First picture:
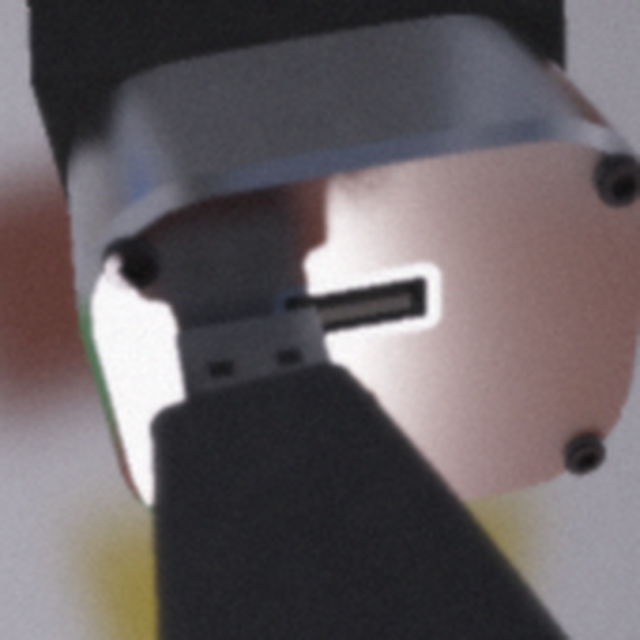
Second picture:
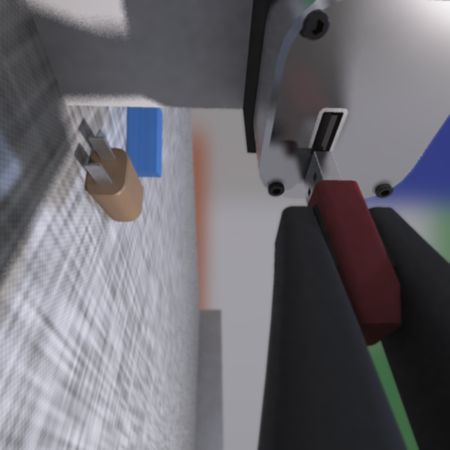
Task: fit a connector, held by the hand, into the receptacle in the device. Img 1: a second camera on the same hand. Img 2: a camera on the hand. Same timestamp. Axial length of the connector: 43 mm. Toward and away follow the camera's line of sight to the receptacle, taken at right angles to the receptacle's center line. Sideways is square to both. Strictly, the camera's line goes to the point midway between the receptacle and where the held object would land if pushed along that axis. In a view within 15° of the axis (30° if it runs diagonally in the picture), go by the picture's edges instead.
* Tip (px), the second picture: x=316, y=169
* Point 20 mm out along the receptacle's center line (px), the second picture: x=348, y=196
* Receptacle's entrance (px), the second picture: x=325, y=135
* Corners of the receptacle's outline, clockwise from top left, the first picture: x=284, y=297, x=427, y=272, x=428, y=318, x=289, y=342
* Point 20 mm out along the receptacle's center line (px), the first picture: x=422, y=487
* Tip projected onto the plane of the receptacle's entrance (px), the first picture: x=244, y=331
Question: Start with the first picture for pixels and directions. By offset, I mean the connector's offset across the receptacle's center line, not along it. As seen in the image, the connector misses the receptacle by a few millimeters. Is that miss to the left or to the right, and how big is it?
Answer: To the left, 10 mm
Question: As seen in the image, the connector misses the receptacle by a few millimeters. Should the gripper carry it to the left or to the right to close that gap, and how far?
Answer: To the right, 10 mm
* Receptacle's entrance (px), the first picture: x=358, y=307
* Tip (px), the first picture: x=246, y=339
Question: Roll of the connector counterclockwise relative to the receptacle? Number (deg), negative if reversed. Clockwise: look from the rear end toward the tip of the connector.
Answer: 0
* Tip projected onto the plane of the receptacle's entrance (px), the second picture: x=315, y=166
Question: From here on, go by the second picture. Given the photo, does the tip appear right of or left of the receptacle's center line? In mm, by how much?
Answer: Left, 5 mm
